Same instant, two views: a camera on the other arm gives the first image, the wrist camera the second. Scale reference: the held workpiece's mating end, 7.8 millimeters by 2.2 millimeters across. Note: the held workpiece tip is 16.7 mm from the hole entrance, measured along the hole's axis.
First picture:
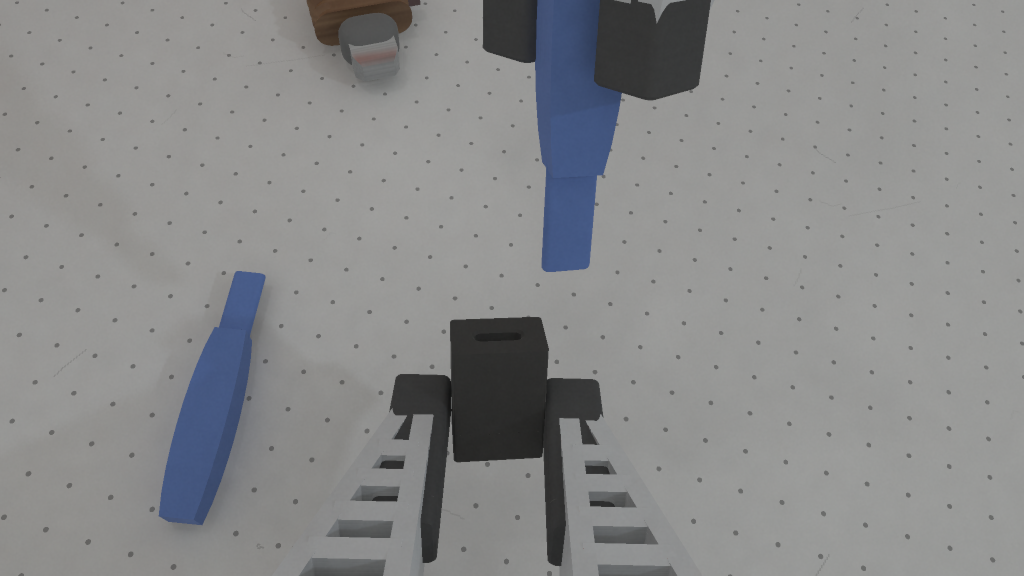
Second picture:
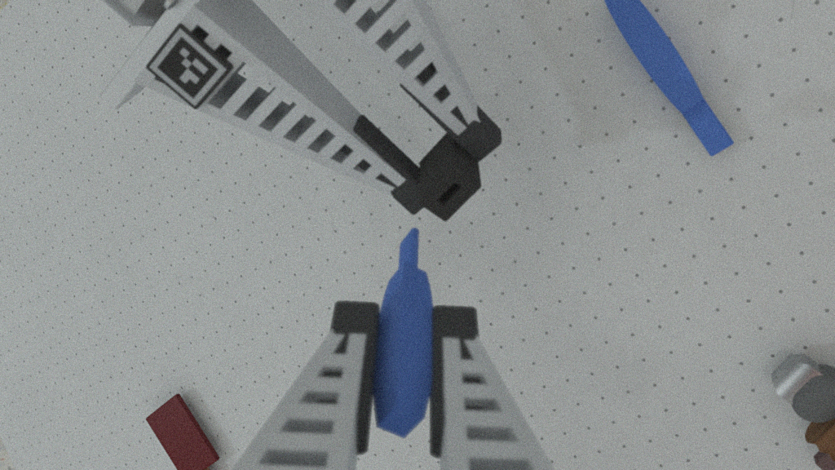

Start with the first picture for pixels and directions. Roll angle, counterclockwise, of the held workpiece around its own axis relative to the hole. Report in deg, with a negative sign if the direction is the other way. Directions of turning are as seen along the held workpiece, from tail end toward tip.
6
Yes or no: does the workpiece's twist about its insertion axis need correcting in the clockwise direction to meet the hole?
Yes
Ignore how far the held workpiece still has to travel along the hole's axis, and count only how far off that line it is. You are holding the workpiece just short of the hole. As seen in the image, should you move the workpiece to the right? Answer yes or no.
No
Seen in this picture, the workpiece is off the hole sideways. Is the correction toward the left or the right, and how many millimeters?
Toward the left, 10.7 mm
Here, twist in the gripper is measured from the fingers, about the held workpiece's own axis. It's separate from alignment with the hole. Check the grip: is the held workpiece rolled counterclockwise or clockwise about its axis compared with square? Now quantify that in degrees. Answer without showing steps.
30° clockwise
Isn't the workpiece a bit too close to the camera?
Yes
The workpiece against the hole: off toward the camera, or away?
toward the camera
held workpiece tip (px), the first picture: (565, 267)
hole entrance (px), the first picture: (498, 335)
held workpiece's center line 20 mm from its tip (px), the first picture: (573, 146)
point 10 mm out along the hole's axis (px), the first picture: (499, 285)
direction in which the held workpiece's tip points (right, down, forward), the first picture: [-0.03, 0.87, 0.50]
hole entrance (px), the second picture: (449, 194)
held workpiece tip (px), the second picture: (409, 237)
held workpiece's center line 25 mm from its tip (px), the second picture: (406, 298)
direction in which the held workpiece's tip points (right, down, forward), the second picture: [0.01, -0.57, 0.82]
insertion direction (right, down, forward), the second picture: [0.01, -0.57, 0.82]
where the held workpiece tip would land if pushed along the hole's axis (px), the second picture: (410, 204)
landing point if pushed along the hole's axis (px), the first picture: (559, 354)
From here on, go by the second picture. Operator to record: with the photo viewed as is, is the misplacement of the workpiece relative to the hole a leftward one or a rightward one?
Leftward
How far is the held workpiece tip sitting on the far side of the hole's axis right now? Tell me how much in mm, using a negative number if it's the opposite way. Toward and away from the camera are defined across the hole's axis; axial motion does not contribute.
3.4
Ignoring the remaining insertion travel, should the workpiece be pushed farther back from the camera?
No.
